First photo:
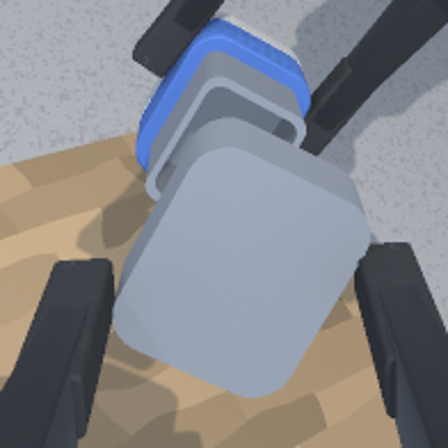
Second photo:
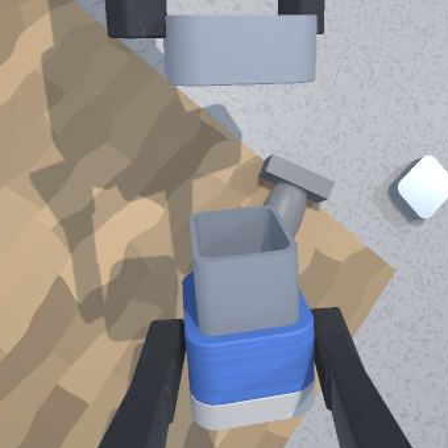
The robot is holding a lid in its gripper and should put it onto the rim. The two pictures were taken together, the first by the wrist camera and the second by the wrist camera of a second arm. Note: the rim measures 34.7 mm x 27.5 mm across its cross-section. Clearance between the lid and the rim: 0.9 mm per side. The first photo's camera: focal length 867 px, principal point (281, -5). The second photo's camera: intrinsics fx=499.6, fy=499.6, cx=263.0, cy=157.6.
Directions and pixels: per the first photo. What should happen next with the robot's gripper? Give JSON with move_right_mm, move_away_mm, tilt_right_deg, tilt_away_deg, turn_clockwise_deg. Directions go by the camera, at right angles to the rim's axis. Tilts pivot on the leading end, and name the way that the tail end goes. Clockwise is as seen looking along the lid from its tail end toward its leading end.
{"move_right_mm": -1.5, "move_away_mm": 3.2, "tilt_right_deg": 2, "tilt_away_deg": 1, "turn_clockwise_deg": 2}
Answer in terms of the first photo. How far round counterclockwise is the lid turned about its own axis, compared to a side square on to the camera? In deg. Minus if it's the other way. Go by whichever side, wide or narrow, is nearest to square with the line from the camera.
-30
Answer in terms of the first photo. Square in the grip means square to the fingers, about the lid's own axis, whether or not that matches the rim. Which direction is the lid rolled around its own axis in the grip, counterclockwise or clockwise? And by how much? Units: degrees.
clockwise, 30 degrees
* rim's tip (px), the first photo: (226, 158)
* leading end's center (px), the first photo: (240, 236)
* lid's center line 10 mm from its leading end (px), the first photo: (240, 263)
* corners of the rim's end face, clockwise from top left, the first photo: (212, 70), (312, 124), (239, 242), (139, 192)
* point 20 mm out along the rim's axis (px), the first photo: (229, 195)
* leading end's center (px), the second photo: (234, 76)
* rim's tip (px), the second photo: (239, 230)
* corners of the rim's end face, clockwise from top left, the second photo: (188, 213), (274, 204), (301, 251), (193, 264)
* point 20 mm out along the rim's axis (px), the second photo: (235, 163)
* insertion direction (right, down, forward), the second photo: [0.04, 0.96, 0.27]
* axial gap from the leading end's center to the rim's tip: 4.41 cm
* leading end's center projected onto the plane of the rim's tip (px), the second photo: (243, 235)
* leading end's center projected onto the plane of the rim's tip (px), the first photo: (231, 145)
